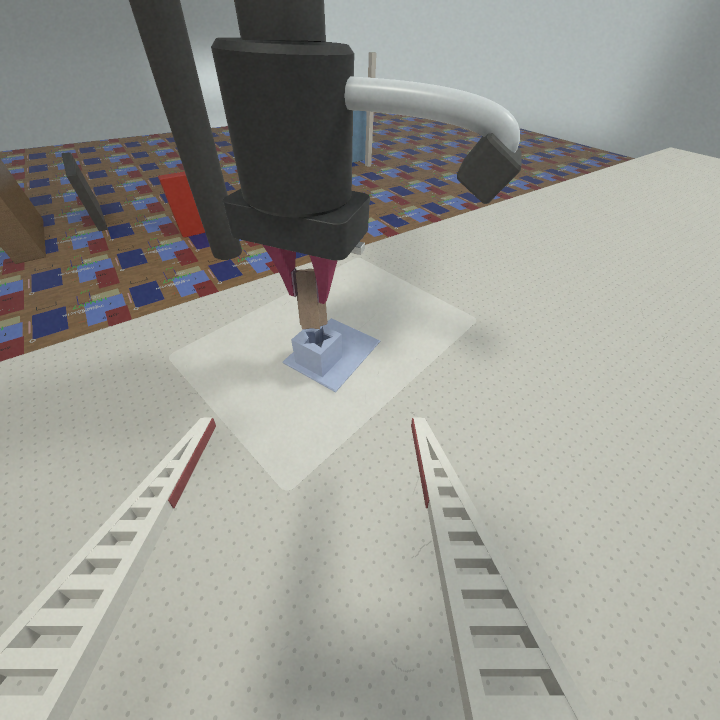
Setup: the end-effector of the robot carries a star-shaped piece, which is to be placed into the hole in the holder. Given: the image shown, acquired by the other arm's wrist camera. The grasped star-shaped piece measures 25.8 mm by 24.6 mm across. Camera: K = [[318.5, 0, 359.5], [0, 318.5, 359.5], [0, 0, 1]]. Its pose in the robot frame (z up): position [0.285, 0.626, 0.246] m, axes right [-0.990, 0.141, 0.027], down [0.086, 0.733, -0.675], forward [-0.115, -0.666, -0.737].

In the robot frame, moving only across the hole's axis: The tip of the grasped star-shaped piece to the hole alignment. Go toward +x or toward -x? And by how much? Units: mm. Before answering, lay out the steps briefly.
Move to the right ≈ 2.4 mm, along [-1.00, -0.02, 0.00]
Move away from the viewer ≈ 1.7 mm, along [0.02, -1.00, 0.00]
x: 2.4 × -1.0 + 1.7 × 0.02 = -2.4 mm
=> -x, 2.4 mm
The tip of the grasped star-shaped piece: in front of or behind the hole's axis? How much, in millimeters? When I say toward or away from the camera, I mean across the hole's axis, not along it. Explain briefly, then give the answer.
Leading end at (313, 326), hole at (316, 336)
Gap along the axis ≈ 15.3 mm
Pushed straight in, it lands at (314, 338)
Its miss has a component of 1.3 px toward the viewer
Scale that way ≈ 0.72 px/mm
Offset = 1.3 / 0.72 = 1.8 mm
=> in front, 1.8 mm
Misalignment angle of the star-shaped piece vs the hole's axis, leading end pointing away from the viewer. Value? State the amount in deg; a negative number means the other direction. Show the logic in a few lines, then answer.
If it were straight, the star-shaped piece would be seen about 49° from end-on
It's seen about 74° from end-on
Its upper end leans 74 - 49 = 25° away from the viewer, so its leading end points toward the viewer
=> -25
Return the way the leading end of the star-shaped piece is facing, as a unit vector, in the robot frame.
[0.00, 0.42, -0.91]
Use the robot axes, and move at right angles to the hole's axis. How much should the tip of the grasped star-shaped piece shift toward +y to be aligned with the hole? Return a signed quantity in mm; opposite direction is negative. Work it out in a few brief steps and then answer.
Move to the right ≈ 2.4 mm, along [-1.00, -0.02, 0.00]
Move away from the viewer ≈ 1.7 mm, along [0.02, -1.00, 0.00]
y: 2.4 × -0.02 + 1.7 × -1.0 = -1.7 mm
=> -1.7
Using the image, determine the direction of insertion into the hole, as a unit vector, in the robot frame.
[0.00, 0.00, -1.00]
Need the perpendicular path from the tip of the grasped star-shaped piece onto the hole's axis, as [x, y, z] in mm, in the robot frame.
[-2.3, -1.8, 0.0]
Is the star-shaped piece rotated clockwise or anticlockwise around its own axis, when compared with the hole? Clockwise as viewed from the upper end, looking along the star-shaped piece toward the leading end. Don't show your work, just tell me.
anticlockwise
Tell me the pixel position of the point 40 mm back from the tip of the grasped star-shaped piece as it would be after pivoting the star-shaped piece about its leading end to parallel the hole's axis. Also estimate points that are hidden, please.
(309, 289)
